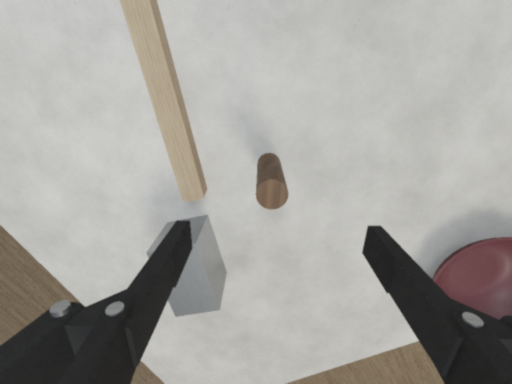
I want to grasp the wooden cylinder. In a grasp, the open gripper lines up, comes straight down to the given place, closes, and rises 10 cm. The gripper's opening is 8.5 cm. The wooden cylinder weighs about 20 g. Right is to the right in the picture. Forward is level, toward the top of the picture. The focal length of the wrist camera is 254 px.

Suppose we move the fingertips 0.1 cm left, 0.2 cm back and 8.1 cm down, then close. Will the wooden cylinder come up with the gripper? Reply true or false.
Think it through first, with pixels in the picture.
Open fingertips: (216, 182) and (324, 185)
Their height above the table: 5.5 cm
Way in: clear.
The fingers overlap it by 2.3 cm from their tips.
Width at the pads: 2.2 cm
Once gripped, the pads press on it head-on.
Weight: about 20 g
Center of mass: (270, 176), 0.0 cm horizontally from the middle of where it's gripped
The pads can hold that.
Answer: true
